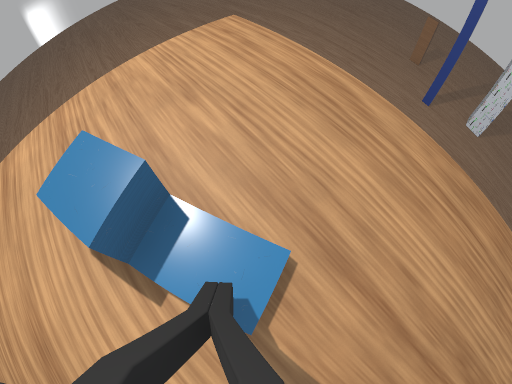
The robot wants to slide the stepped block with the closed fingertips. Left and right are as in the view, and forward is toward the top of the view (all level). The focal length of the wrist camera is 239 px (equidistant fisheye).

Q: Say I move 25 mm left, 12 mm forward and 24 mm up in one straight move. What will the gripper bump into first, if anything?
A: Nothing

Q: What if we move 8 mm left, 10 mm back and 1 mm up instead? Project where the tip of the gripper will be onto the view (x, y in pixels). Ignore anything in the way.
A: [203, 312]

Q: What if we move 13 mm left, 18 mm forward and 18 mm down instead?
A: [203, 265]

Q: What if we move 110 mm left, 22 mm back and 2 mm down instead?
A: [59, 303]
